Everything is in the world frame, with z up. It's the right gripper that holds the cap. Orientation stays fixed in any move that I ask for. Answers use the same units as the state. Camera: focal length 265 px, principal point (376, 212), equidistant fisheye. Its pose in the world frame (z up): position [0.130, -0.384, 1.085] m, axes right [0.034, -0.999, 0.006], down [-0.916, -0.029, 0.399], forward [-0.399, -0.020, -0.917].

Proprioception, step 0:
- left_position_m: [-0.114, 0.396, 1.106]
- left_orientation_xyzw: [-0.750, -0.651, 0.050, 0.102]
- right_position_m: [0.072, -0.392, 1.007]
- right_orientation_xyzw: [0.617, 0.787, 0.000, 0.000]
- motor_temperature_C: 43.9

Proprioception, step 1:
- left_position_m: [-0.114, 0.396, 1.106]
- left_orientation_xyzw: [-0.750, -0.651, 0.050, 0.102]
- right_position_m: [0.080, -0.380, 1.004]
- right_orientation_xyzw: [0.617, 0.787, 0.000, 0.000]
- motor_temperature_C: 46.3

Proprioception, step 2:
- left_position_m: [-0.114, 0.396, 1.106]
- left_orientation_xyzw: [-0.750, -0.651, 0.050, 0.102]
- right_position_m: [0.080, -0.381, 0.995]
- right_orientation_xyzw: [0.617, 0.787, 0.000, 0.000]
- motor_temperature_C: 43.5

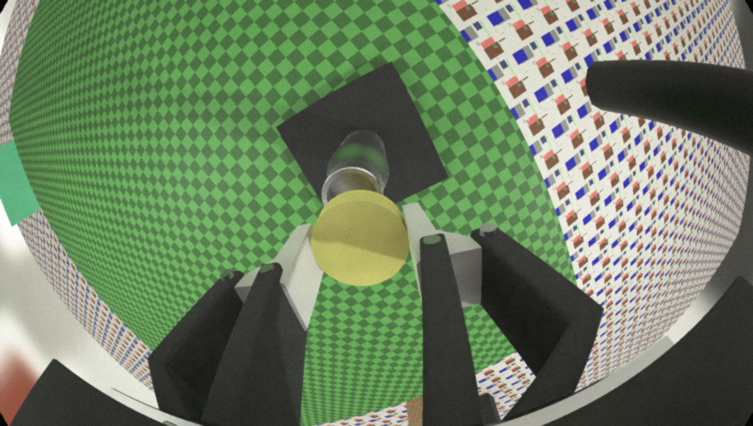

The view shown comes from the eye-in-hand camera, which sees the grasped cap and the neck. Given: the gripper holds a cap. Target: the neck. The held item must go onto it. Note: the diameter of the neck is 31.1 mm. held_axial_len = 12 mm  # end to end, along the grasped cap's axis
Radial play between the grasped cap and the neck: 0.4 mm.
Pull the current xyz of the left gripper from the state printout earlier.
[-0.114, 0.396, 1.106]
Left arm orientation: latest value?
[-0.750, -0.651, 0.050, 0.102]
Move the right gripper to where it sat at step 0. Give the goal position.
[0.072, -0.392, 1.007]
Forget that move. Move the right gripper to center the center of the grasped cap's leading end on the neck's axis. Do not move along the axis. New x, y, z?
[0.083, -0.375, 0.995]
